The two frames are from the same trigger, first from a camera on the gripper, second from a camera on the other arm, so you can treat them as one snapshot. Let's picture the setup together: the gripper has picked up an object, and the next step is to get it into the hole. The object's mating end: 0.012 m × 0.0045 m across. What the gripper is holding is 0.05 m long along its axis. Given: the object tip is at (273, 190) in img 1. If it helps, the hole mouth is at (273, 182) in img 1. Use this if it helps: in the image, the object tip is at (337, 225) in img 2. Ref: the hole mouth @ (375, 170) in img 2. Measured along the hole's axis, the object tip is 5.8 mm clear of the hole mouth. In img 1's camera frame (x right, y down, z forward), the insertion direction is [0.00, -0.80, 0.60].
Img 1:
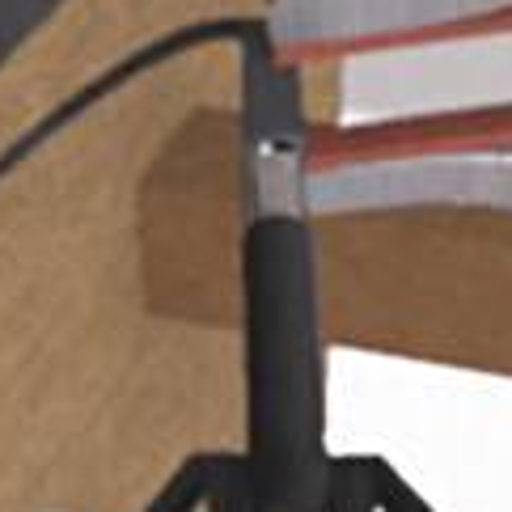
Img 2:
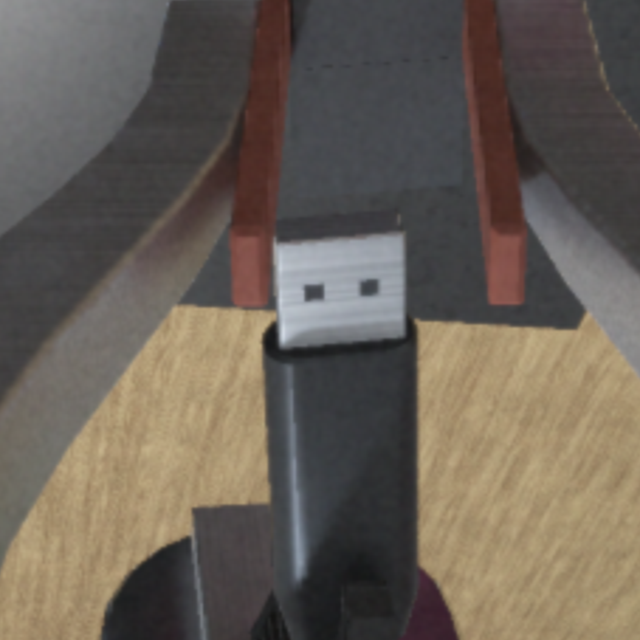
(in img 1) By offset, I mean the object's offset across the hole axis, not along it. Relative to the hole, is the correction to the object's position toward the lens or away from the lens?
Away from the lens
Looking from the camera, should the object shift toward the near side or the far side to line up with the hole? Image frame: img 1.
Far side
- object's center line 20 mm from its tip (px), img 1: (279, 313)
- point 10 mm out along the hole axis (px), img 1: (276, 238)
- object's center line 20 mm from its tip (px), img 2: (342, 397)
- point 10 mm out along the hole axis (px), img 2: (376, 261)
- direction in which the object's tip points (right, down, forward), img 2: [-0.02, -0.90, -0.43]
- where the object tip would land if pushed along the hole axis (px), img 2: (336, 173)
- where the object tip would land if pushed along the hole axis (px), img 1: (272, 159)
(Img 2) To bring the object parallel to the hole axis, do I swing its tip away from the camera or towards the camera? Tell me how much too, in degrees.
0.0 deg
